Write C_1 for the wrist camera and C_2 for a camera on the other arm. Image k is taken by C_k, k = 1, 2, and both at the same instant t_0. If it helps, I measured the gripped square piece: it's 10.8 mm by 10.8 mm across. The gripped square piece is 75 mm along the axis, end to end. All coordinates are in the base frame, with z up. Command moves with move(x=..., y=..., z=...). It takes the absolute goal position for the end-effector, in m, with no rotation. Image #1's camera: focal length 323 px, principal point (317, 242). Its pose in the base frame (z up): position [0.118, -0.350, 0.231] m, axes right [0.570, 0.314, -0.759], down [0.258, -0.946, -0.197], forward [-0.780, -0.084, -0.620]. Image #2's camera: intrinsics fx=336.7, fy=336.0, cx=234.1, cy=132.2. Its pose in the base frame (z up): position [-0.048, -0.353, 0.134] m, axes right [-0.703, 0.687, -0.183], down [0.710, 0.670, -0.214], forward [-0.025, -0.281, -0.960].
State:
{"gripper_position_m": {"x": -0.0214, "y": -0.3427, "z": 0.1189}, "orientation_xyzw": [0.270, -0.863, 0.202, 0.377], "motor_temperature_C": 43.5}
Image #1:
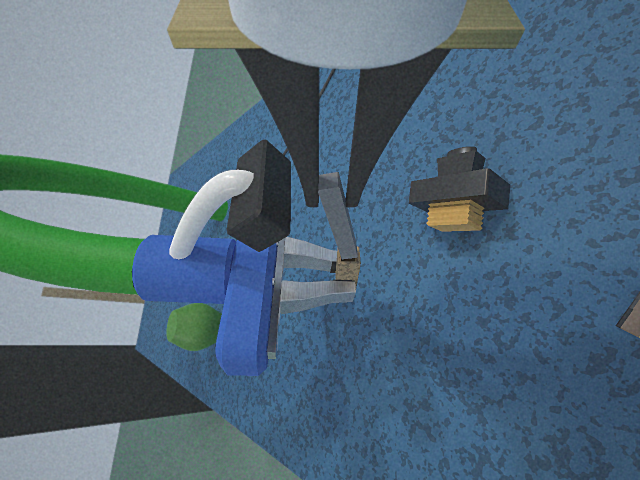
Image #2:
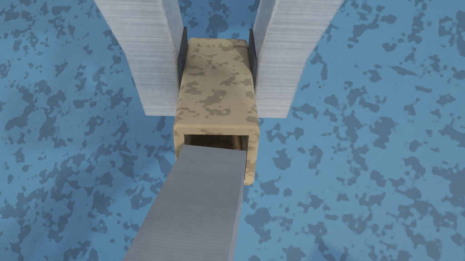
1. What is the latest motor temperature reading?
43.5 C

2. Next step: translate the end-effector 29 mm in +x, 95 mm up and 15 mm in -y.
move(x=0.0076, y=-0.3577, z=0.2139)

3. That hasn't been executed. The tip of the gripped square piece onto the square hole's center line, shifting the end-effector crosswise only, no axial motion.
move(x=-0.0215, y=-0.3426, z=0.1188)
